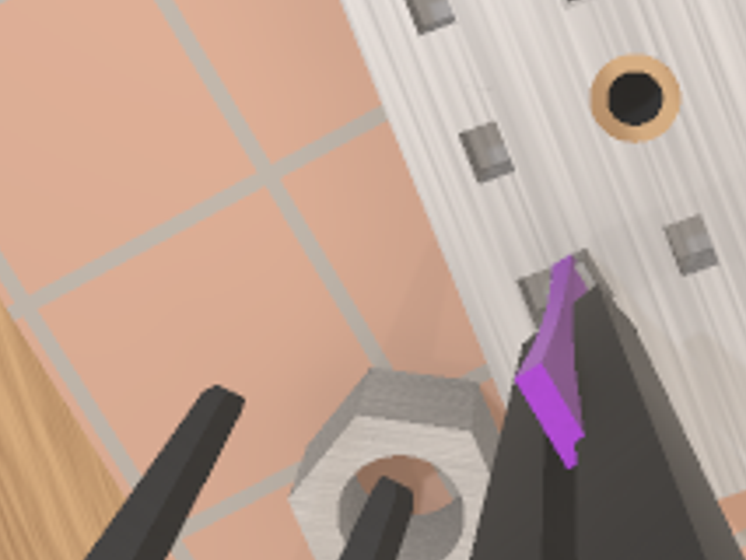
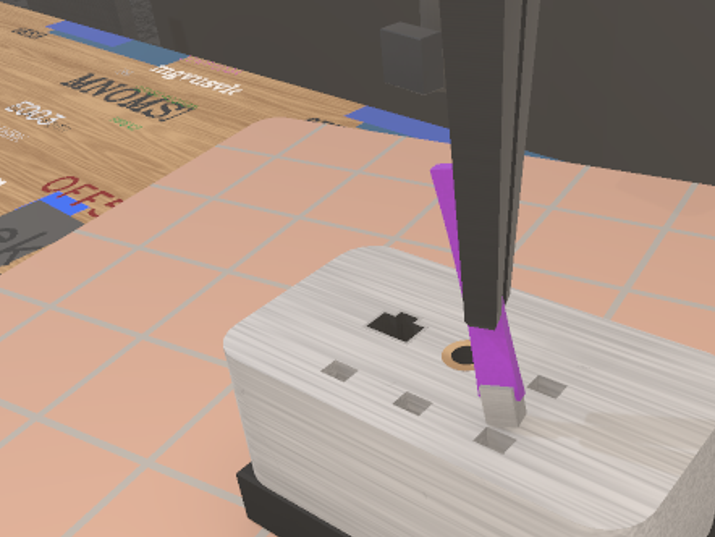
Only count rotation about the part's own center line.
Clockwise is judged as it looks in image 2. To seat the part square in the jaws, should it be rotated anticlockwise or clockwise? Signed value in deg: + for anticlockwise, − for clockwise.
8
